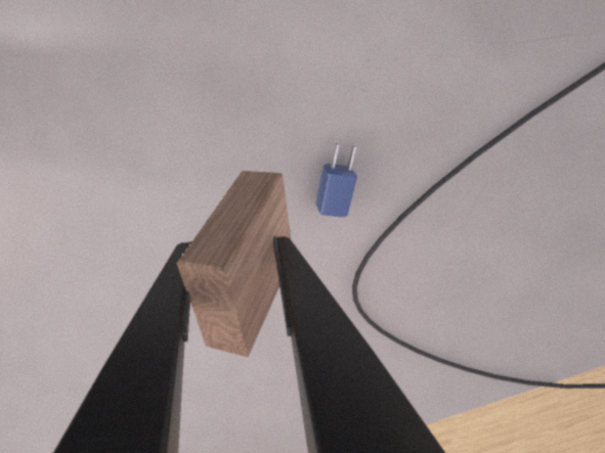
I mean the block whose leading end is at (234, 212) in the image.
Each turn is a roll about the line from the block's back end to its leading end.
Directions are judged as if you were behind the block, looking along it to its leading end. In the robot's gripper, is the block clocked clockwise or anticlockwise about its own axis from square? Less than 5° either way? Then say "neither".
Anticlockwise
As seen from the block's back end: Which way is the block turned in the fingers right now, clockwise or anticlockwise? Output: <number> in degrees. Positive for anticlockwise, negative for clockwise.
25
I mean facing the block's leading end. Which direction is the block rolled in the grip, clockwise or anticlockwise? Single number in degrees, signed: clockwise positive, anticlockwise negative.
25
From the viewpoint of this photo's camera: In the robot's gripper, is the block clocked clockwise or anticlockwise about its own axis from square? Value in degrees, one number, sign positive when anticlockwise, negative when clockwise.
-25
